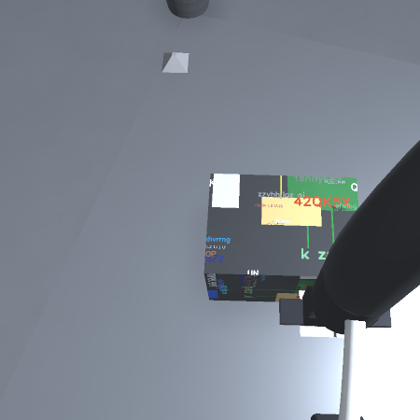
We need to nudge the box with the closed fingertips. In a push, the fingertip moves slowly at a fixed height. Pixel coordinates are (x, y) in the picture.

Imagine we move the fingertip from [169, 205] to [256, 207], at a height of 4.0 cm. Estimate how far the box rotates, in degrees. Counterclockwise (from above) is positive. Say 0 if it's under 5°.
-19
